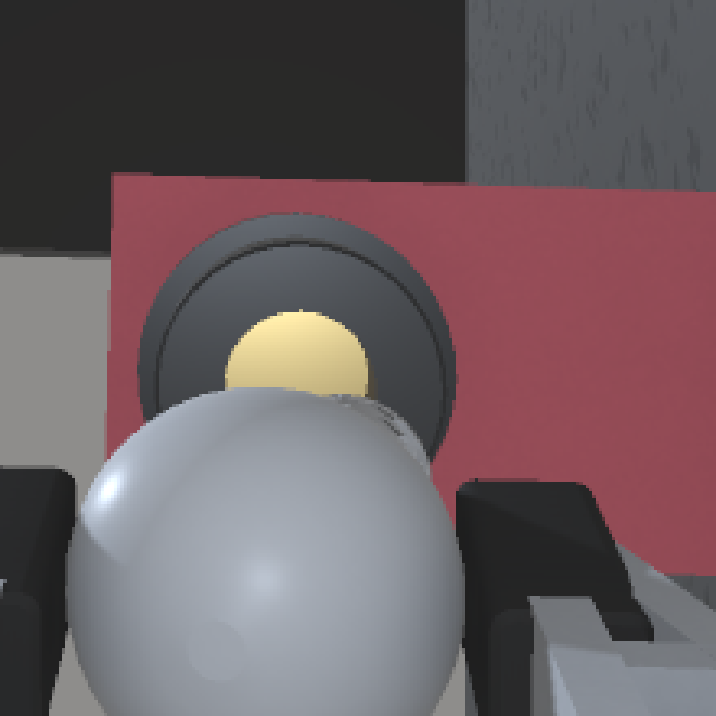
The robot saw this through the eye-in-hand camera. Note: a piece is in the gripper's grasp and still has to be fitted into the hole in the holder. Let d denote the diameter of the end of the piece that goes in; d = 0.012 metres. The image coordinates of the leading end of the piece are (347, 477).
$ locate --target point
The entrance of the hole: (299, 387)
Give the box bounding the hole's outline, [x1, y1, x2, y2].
[224, 312, 375, 463]

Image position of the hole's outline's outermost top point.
(299, 311)

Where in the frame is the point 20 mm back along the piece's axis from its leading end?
(285, 559)

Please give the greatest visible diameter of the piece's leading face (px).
175

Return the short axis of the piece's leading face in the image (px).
161

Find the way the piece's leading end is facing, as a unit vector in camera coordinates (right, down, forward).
[0.31, -0.03, 0.95]

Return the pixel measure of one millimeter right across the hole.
12.2

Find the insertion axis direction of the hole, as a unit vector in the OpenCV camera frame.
[0.09, 0.09, 0.99]

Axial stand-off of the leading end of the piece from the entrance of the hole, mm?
Hard to tell when looking along the axis: roughly 26 to 46 mm. A side view would settle it.

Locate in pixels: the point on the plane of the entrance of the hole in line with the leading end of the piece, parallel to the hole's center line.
(328, 422)

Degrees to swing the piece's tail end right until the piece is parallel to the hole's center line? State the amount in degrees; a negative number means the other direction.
13.3

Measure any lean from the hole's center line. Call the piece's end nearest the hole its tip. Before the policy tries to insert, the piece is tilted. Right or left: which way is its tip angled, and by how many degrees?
Right, 13.3 degrees

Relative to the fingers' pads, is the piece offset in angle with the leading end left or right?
Right

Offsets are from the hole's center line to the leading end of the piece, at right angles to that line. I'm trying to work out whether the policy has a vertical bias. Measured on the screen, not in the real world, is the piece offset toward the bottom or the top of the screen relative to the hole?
Bottom

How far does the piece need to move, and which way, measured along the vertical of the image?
3 mm toward the top

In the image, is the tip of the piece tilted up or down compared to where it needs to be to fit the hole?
up

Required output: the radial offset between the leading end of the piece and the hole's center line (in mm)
4
